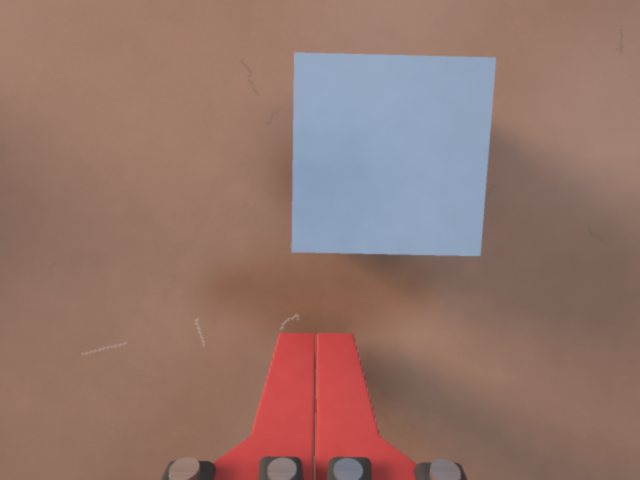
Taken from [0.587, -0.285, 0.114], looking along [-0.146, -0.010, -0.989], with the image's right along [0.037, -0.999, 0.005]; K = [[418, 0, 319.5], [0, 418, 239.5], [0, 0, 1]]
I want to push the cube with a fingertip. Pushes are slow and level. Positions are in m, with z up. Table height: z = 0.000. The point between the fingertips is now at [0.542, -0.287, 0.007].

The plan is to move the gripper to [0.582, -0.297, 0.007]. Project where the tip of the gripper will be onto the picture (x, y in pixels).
[361, 199]

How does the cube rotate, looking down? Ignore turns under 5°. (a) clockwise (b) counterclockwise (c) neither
c
